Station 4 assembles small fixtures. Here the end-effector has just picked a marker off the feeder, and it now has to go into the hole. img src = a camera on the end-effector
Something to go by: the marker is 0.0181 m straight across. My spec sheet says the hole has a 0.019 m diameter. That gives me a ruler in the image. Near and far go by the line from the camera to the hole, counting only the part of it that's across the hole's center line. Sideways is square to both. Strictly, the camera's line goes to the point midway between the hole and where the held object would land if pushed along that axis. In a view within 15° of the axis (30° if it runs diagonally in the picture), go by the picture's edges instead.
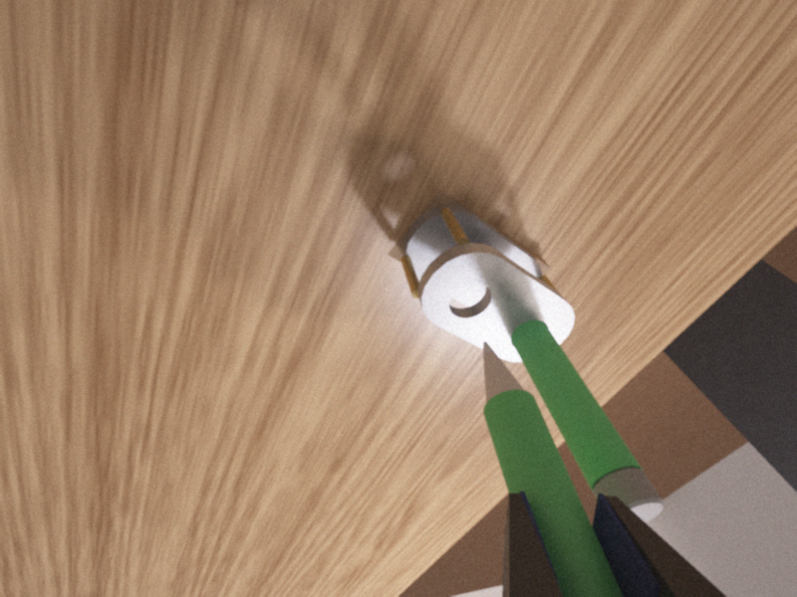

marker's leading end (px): (484, 342)
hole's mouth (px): (470, 301)
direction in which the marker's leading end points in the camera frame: [-0.11, -0.62, 0.78]
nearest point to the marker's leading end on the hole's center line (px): (486, 334)
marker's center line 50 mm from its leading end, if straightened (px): (537, 453)
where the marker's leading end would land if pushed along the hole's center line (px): (469, 309)
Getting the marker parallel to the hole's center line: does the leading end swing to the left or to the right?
left
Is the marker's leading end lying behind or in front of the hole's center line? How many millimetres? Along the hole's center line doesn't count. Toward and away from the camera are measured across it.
behind, 3.9 mm
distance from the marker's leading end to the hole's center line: 4.4 mm
